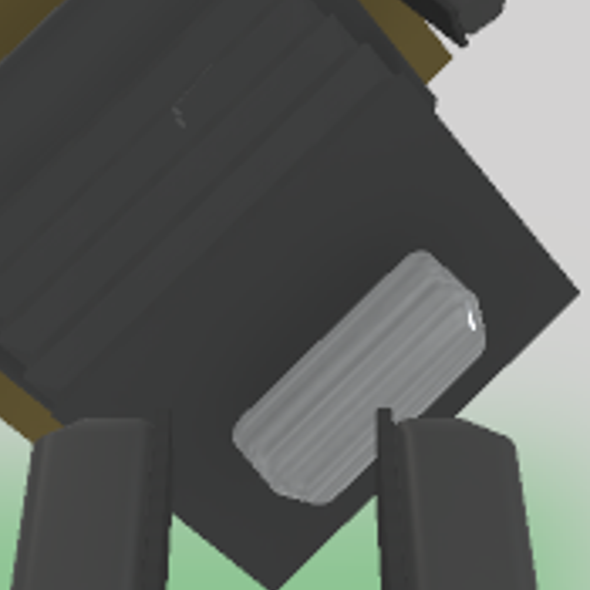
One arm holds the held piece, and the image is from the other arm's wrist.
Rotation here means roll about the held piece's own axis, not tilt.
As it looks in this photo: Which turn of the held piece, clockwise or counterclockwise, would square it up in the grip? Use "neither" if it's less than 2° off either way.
Clockwise
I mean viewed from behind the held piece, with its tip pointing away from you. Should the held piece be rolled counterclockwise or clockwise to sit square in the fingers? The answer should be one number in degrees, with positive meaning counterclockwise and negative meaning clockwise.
+12.1
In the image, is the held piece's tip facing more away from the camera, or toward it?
Toward
